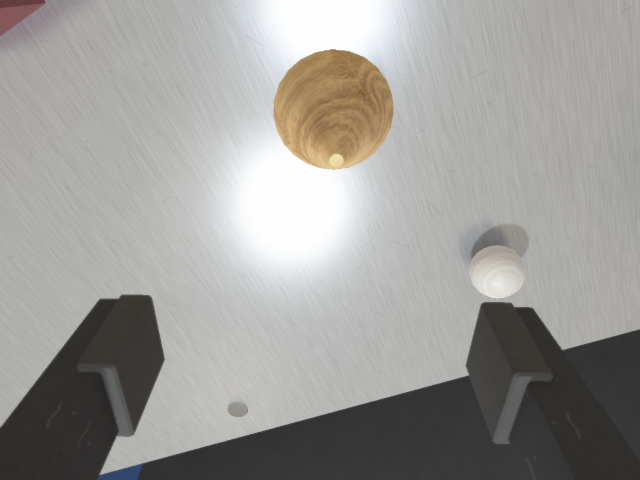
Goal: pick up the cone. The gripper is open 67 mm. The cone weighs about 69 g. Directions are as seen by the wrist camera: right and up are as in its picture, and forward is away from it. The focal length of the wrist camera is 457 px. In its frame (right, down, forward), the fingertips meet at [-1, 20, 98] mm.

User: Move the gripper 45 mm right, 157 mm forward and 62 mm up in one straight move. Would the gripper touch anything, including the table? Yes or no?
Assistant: Yes
